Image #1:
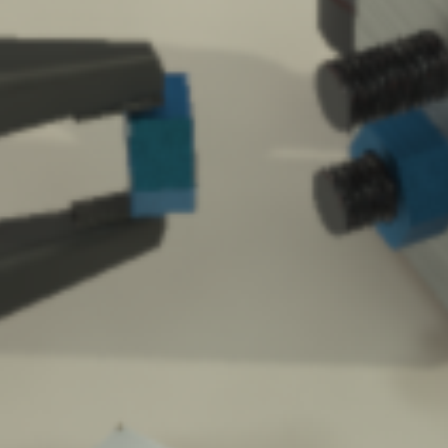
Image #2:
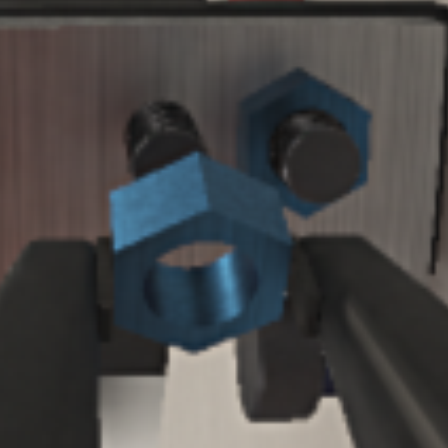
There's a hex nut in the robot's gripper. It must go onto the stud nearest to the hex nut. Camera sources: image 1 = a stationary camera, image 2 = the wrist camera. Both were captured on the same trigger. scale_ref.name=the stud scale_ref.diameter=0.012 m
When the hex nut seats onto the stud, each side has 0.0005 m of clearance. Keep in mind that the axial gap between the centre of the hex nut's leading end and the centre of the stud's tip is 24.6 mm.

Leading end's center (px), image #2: (191, 226)
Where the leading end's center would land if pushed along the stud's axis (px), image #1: (329, 98)
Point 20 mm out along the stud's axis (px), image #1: (218, 133)
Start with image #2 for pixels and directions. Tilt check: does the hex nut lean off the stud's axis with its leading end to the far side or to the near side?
Near side
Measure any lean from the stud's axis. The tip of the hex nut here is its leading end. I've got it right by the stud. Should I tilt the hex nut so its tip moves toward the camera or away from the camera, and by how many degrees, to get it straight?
Tip away from the camera, 20.8°
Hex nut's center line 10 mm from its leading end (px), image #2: (201, 285)
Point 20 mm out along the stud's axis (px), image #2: (184, 213)
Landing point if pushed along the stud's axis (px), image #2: (173, 170)
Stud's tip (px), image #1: (330, 97)
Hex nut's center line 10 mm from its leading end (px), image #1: (128, 146)
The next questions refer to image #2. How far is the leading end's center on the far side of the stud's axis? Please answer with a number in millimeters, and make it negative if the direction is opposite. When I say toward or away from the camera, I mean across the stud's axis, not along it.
+0.3
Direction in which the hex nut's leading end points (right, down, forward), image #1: [0.99, -0.08, 0.06]
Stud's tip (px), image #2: (171, 169)
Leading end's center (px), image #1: (191, 142)
